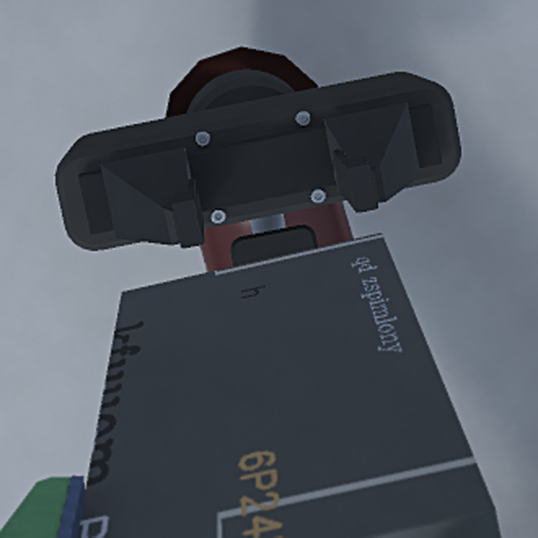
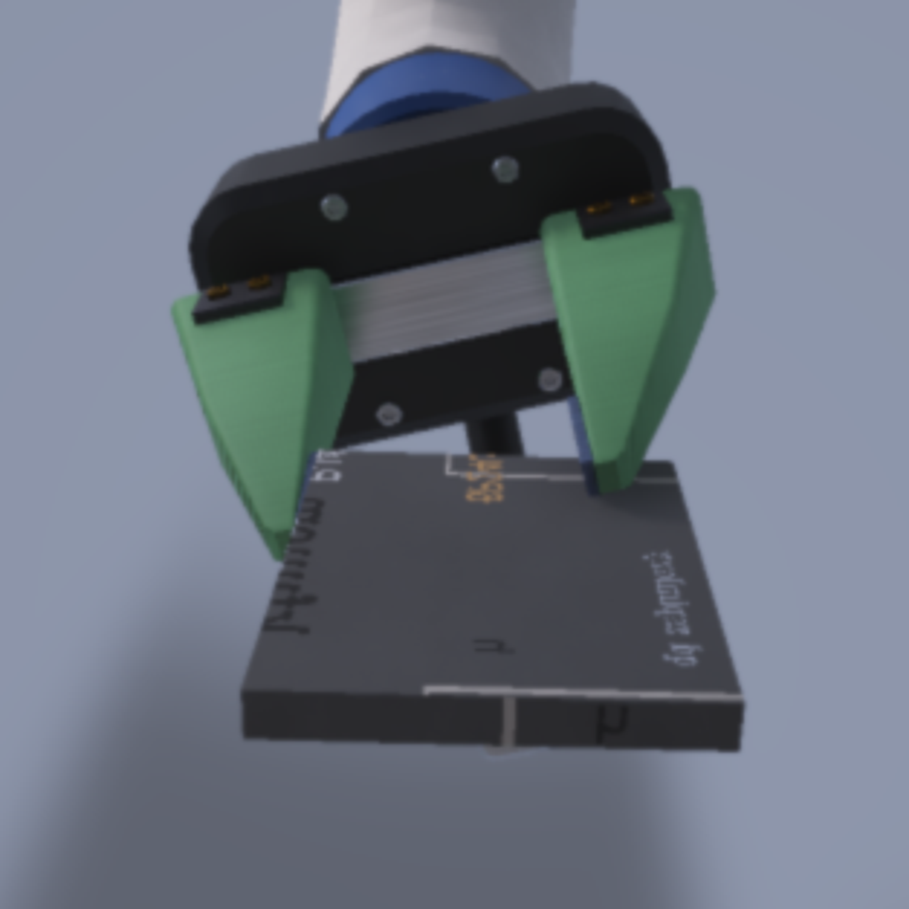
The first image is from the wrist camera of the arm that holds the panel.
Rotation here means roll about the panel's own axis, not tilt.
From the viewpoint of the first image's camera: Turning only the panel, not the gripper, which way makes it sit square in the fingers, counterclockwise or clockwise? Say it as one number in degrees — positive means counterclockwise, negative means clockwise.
-14
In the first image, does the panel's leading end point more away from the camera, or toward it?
Away
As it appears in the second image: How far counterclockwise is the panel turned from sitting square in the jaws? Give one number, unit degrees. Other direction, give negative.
-14
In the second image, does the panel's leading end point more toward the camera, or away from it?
Toward
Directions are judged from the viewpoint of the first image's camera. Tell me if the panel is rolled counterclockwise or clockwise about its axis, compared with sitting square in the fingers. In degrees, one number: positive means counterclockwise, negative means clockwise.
14
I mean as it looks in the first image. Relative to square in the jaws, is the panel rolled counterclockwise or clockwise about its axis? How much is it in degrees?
Counterclockwise, 14°
